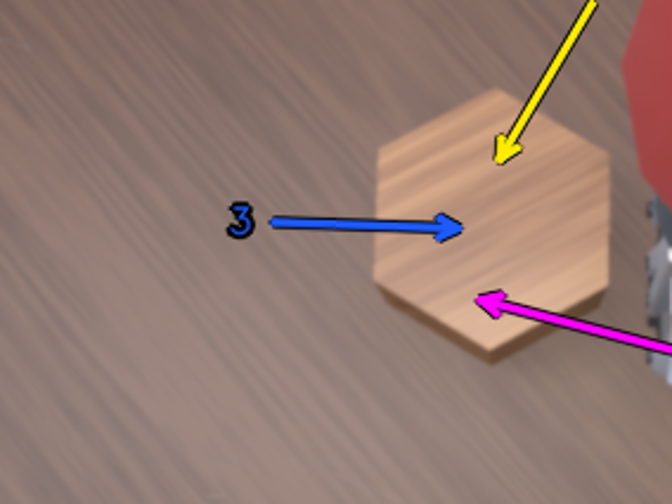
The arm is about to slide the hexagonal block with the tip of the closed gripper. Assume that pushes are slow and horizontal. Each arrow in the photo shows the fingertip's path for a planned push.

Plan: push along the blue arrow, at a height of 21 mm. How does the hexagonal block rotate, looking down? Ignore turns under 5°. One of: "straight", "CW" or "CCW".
straight

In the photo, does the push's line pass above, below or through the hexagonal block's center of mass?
Through it

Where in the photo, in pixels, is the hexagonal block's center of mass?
(493, 231)

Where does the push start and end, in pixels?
From (274, 222) to (458, 228)
